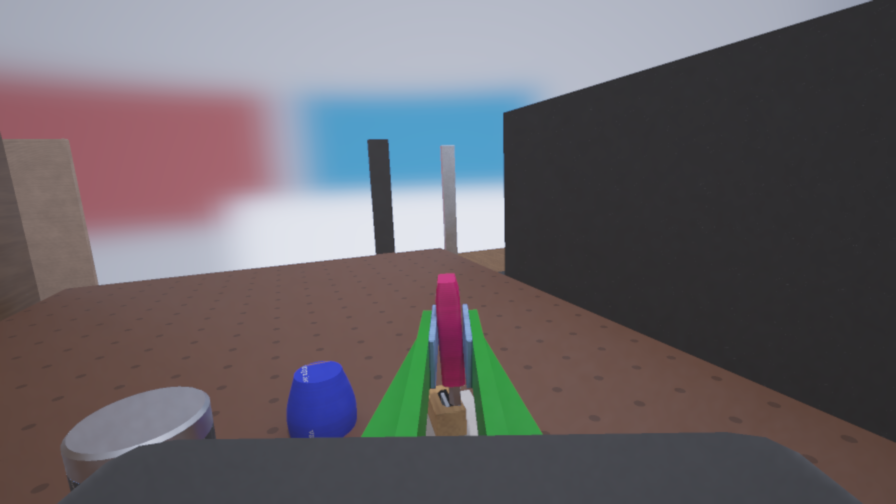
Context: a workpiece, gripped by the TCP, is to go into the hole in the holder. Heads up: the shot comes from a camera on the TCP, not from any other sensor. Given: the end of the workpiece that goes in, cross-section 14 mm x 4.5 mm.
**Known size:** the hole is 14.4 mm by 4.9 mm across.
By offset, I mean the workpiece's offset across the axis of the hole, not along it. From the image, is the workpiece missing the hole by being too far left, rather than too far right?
No
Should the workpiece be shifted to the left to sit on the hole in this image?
Yes
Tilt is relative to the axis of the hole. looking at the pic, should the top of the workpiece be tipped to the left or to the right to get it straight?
right
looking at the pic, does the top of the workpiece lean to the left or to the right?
left
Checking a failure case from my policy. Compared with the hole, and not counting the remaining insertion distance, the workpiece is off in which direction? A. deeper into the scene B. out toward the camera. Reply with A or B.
B
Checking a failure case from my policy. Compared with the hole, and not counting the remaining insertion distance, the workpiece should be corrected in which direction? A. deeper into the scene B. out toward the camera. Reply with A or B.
A
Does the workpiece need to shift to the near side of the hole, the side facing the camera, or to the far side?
far
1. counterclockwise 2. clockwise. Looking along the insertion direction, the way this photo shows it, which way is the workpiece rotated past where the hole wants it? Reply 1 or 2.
2
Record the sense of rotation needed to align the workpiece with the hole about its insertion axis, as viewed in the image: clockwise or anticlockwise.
anticlockwise
